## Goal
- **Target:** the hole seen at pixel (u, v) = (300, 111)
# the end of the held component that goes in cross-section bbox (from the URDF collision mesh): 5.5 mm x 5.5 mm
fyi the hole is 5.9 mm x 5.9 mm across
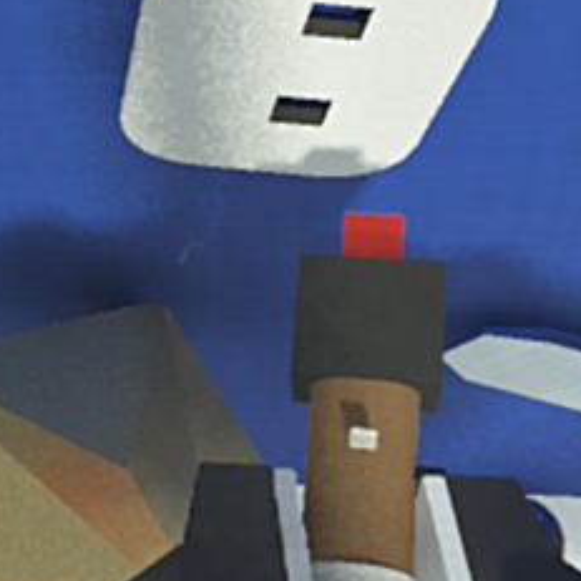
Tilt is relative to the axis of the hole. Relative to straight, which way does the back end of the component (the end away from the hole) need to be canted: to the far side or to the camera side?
Far side

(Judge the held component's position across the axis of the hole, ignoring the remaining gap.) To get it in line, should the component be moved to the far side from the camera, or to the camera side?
To the far side from the camera, 5 mm.

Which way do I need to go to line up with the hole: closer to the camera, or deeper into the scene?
Deeper into the scene.

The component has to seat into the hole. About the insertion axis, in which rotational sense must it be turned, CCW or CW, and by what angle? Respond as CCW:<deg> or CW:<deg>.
CW:12

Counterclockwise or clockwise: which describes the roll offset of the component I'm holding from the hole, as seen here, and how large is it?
Counterclockwise, 12°.

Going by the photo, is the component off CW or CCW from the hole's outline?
It's off 12° CCW.

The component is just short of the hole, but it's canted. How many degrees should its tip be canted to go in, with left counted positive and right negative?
+3°

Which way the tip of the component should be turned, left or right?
It should be turned to the left.

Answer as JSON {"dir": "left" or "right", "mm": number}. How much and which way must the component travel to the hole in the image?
{"dir": "left", "mm": 7}

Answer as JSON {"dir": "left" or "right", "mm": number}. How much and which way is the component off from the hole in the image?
{"dir": "right", "mm": 7}
